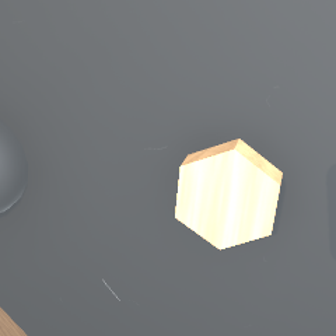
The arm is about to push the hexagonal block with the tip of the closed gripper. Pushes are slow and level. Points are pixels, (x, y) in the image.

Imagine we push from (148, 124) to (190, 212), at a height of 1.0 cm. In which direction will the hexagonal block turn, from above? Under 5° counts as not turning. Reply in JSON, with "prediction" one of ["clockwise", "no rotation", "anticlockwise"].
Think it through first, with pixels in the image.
In the image, it goes mostly down.
The center of mass is at (229, 194).
The push's line passes left of the center of mass.
Pushing down, left of the center of mass, turns it counterclockwise.
Answer: {"prediction": "anticlockwise"}
